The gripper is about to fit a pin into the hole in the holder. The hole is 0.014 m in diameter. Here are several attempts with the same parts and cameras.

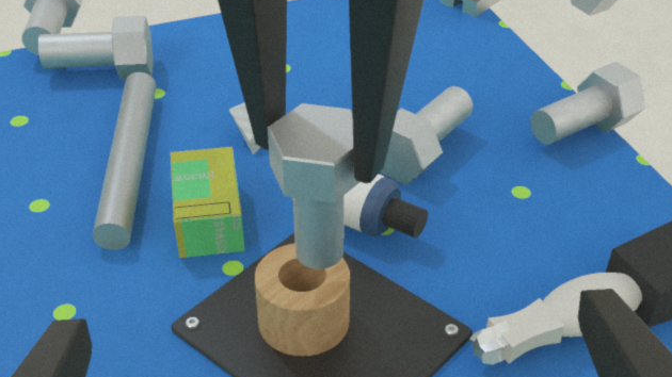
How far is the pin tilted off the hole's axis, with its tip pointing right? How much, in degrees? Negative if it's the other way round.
0

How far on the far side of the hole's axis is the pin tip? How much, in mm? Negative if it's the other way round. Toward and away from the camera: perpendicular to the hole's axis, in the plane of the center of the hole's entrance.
-2.3

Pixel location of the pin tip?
(319, 251)

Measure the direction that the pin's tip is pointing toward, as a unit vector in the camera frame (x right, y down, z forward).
[-0.02, 0.68, 0.73]

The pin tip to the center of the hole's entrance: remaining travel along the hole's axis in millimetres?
11.3 mm

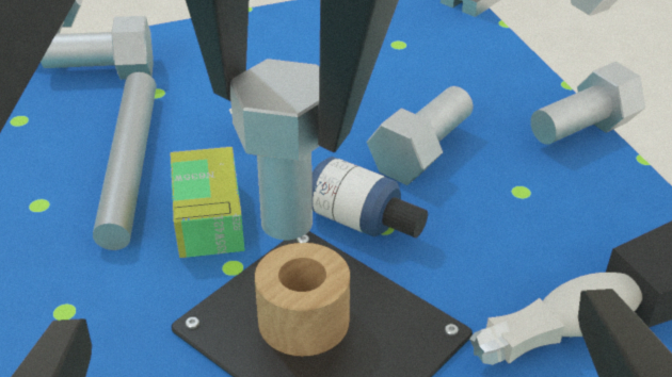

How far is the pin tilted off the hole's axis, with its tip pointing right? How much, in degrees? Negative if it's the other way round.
0

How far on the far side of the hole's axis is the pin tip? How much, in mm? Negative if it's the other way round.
-6.1

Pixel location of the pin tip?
(286, 222)

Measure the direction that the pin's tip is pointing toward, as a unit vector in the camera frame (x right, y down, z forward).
[-0.03, 0.72, 0.69]

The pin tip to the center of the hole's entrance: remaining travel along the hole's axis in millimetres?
25.9 mm

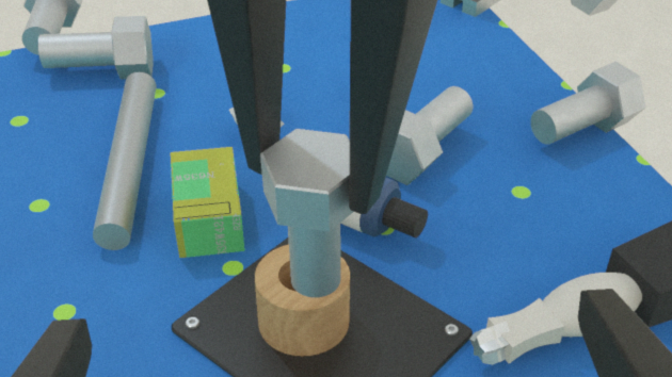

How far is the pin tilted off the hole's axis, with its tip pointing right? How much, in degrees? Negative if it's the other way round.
1

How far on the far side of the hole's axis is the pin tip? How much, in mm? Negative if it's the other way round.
-12.6

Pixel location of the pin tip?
(315, 278)

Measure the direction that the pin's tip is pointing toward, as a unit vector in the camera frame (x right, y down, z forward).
[-0.01, 0.69, 0.73]

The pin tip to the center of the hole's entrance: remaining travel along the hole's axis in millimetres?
10.8 mm

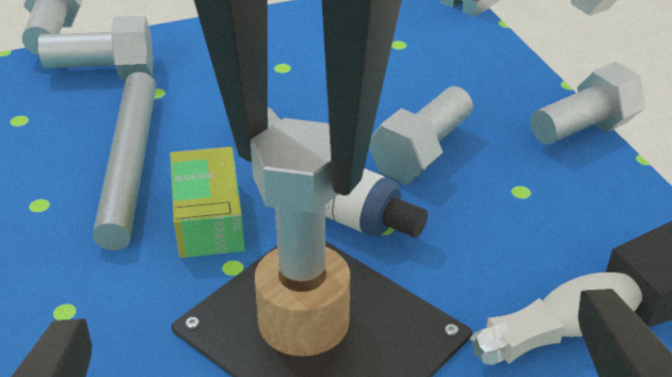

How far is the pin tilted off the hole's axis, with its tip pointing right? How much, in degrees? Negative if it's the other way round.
0

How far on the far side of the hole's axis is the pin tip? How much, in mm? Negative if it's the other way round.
0.0

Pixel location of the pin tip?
(302, 264)

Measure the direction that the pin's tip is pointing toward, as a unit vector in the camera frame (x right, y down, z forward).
[-0.02, 0.72, 0.70]

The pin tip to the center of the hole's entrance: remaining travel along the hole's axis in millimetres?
4.2 mm
